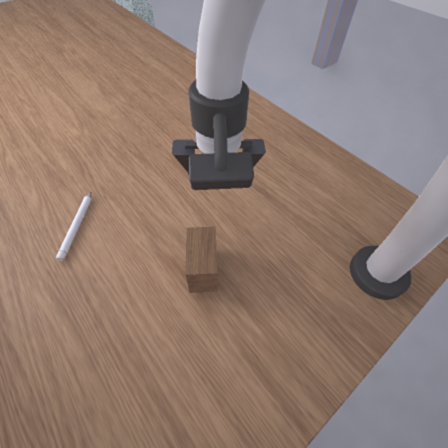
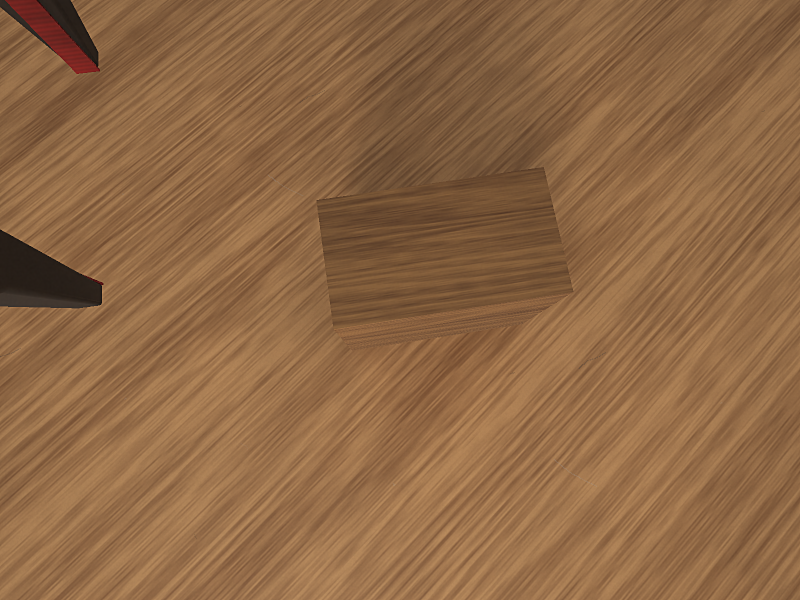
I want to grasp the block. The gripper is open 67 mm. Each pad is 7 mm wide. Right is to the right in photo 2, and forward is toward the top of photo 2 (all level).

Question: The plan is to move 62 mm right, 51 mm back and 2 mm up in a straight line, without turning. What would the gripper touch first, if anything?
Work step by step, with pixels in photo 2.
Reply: Path of the gripper's tip: (89, 173) to (292, 346)
Height above the table: 91 mm to 94 mm
Nothing is in the way.
Answer: Nothing
